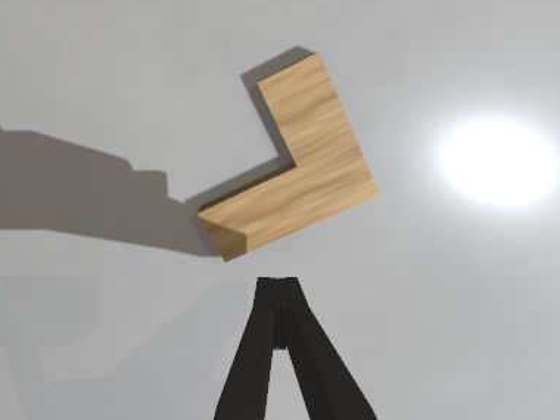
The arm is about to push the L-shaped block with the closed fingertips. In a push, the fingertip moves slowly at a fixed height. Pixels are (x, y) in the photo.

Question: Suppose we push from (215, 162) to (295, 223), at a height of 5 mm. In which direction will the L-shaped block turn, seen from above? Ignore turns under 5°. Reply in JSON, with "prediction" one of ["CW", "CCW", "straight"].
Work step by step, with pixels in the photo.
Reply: In the photo, it goes mostly right.
The center of mass is at (292, 170).
The push's line passes below the center of mass.
Pushing right, below the center of mass, turns it counterclockwise.
Answer: {"prediction": "CCW"}
